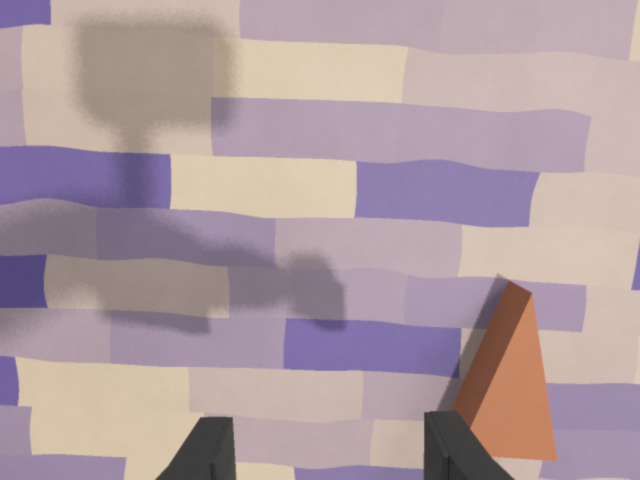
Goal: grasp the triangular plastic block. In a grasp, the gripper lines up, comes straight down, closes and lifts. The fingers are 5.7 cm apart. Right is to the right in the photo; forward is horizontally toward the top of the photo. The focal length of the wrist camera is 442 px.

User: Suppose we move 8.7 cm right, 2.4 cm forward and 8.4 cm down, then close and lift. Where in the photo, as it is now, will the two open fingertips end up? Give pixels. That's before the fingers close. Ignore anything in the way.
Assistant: [448, 298] and [567, 294]

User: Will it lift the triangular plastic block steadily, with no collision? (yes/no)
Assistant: yes
